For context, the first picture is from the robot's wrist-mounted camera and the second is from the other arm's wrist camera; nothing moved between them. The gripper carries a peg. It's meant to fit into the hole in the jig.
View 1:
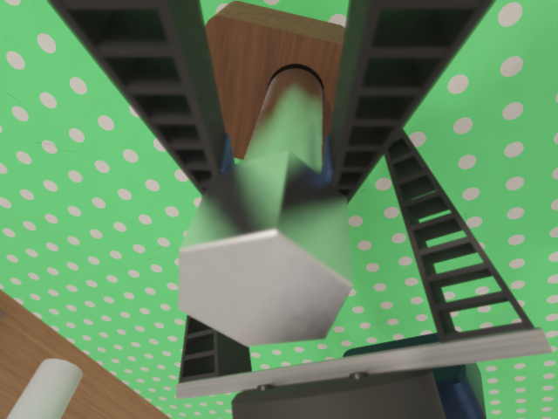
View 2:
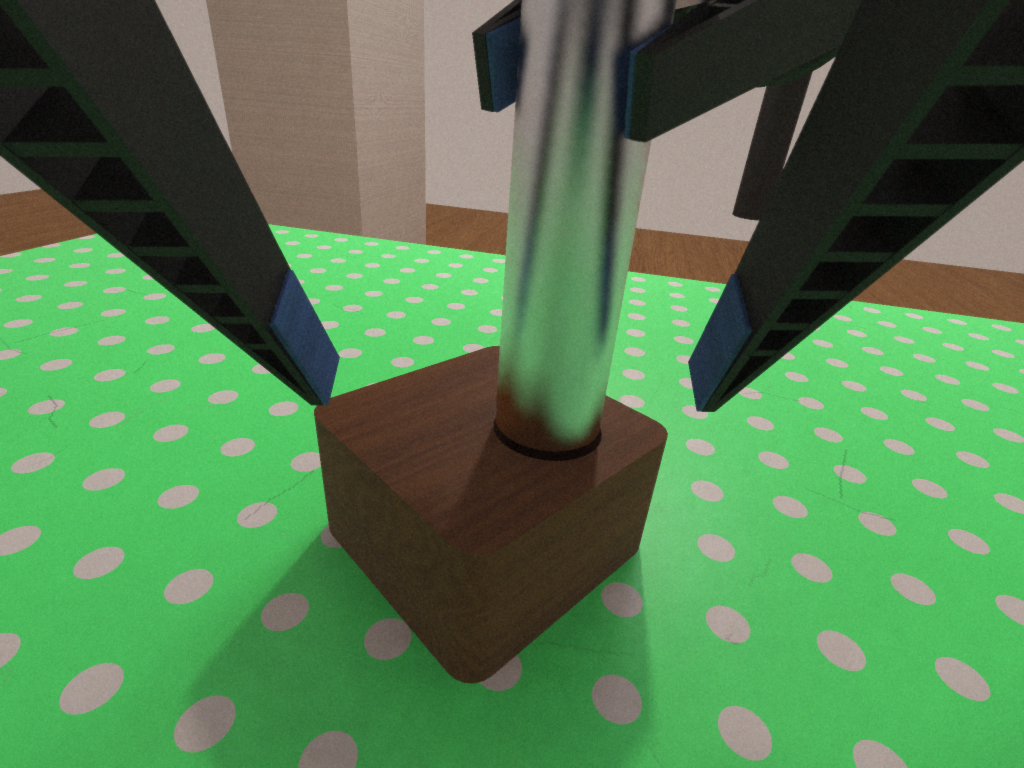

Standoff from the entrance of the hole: 2.6 mm
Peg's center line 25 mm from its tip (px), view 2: (558, 326)
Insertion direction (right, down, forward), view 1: [0.10, -0.62, 0.78]
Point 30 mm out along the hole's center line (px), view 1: (290, 120)
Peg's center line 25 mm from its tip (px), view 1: (291, 119)

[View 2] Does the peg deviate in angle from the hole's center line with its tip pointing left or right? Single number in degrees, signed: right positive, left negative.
0

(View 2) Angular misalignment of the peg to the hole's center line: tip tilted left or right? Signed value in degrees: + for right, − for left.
0

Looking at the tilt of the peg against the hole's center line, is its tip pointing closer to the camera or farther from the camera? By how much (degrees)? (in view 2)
0°

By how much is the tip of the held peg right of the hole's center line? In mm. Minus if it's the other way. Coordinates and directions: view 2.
-0.3
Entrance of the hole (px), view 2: (547, 427)
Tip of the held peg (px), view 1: (295, 96)
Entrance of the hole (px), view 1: (295, 93)
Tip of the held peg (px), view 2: (547, 420)
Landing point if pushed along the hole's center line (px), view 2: (546, 428)
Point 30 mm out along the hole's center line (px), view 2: (561, 316)

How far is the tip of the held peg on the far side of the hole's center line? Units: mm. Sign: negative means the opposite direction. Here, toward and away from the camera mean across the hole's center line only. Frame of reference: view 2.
-0.5
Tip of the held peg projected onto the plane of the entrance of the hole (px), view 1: (295, 94)

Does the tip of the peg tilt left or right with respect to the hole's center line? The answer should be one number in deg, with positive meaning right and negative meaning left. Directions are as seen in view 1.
0
